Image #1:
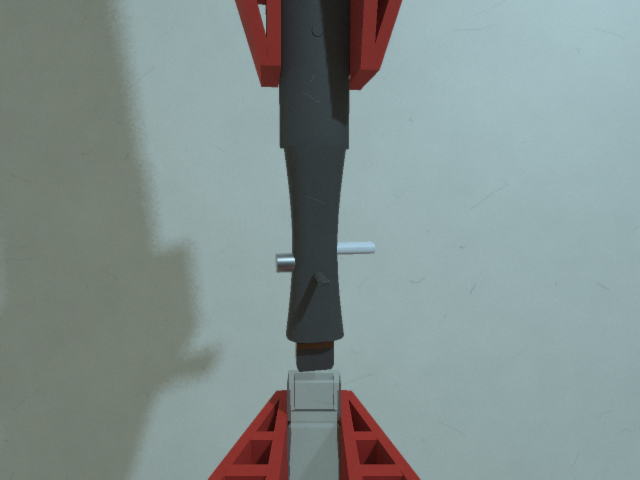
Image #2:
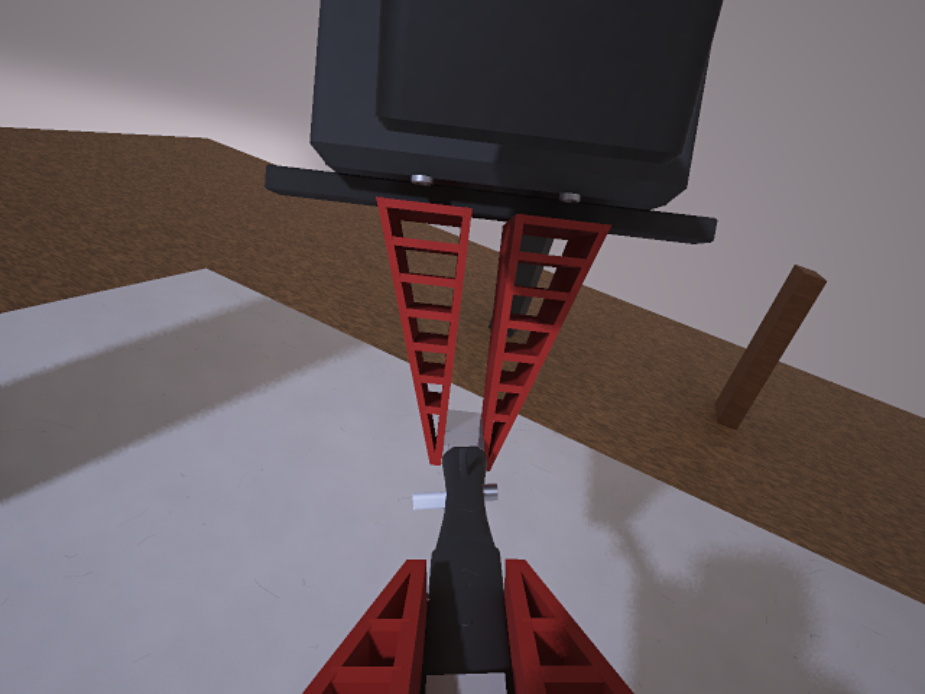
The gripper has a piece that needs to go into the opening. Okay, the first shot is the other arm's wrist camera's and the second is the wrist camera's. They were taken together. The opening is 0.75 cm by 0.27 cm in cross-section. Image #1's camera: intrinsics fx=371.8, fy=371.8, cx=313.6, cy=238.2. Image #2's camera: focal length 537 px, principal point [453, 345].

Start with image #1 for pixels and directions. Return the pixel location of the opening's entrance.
[314, 376]
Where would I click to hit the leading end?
[314, 368]
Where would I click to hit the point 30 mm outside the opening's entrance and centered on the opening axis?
[314, 218]
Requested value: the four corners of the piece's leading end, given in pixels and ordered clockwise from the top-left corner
[298, 367], [329, 365], [331, 369], [299, 372]
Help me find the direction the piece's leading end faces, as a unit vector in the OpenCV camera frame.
[0.00, 0.99, 0.13]
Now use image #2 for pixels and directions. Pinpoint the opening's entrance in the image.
[463, 456]
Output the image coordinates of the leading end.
[464, 449]
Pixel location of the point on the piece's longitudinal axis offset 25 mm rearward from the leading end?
[465, 508]
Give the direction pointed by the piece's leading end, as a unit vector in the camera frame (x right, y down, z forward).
[0.01, -0.27, 0.96]
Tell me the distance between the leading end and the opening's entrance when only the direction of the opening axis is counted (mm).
3.3
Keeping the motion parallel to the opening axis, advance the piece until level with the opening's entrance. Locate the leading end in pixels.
[464, 443]
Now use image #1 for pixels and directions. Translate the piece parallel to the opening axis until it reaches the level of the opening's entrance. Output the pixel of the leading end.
[314, 386]
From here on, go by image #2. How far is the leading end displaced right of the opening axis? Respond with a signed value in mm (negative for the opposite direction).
0.3
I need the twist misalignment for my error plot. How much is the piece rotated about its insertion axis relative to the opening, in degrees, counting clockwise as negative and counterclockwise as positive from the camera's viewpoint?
9.8°
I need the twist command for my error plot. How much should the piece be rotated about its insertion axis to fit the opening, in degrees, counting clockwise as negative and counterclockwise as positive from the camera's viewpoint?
-9.8°
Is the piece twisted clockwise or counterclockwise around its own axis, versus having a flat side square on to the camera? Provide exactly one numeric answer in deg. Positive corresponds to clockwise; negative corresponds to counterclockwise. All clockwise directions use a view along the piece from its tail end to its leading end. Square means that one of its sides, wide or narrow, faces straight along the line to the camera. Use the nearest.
-2.3
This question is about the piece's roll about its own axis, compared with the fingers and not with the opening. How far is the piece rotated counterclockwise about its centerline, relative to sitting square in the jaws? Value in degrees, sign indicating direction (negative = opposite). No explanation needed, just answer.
2.3
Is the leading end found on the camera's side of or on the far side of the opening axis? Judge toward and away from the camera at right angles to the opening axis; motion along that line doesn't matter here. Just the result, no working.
Camera's side
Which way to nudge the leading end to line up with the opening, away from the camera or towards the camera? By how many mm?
3.6 mm away
